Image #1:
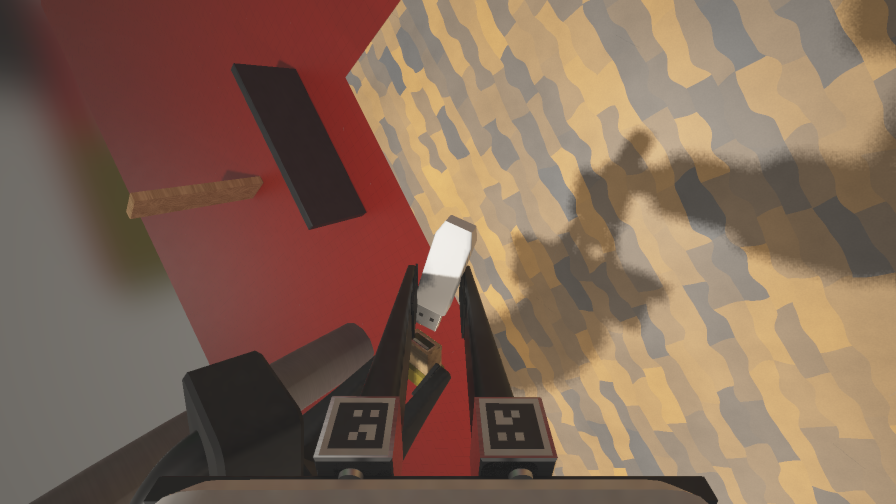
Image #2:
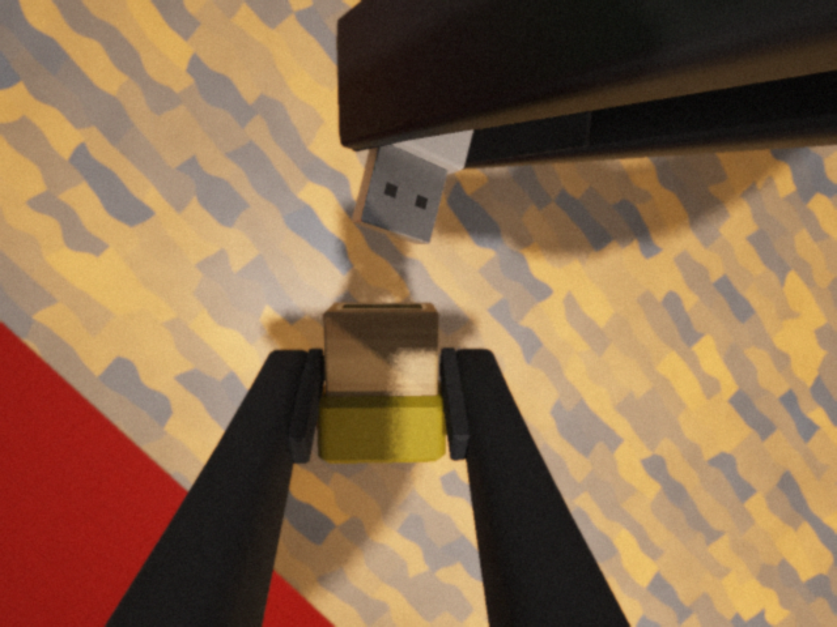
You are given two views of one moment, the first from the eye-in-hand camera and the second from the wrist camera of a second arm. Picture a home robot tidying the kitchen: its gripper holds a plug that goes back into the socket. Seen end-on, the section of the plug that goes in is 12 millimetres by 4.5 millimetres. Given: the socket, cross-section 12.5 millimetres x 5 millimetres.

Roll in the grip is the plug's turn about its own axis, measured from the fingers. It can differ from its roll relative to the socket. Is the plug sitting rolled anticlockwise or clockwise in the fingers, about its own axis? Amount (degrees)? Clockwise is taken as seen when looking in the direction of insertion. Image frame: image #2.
Clockwise, 21°
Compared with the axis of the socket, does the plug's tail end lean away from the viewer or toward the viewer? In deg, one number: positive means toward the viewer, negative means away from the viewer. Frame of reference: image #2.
-7
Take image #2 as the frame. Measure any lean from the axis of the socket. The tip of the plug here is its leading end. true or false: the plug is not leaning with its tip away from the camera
true
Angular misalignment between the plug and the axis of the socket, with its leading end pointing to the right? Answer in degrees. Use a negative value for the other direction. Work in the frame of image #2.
-14
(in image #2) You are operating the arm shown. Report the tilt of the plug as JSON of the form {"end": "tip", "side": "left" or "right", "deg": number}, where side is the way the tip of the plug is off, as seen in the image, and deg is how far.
{"end": "tip", "side": "left", "deg": 14}
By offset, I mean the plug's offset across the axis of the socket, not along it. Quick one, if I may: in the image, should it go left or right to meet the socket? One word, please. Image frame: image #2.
left
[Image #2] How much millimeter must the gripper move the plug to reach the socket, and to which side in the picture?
1 mm to the left
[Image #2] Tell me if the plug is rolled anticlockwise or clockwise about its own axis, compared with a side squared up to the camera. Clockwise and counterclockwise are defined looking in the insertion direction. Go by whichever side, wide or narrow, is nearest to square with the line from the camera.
Anticlockwise
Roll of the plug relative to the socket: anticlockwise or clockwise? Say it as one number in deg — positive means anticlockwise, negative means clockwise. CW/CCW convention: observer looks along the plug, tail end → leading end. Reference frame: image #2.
25
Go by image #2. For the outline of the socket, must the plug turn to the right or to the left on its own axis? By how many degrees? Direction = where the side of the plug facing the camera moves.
Left, 25°
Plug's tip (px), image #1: [424, 323]
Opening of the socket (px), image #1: [422, 341]
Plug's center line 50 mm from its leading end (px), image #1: [458, 231]
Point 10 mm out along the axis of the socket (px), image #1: [421, 324]
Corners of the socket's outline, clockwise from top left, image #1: [409, 337], [417, 332], [435, 345], [427, 350]
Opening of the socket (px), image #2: [382, 306]
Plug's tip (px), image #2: [391, 233]
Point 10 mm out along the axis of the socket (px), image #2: [381, 242]
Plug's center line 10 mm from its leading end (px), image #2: [406, 170]
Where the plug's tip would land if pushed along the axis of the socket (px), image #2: [391, 306]
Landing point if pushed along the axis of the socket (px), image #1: [425, 342]
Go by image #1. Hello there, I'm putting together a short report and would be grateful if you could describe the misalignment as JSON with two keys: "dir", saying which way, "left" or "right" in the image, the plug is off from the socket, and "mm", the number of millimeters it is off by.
{"dir": "right", "mm": 1}
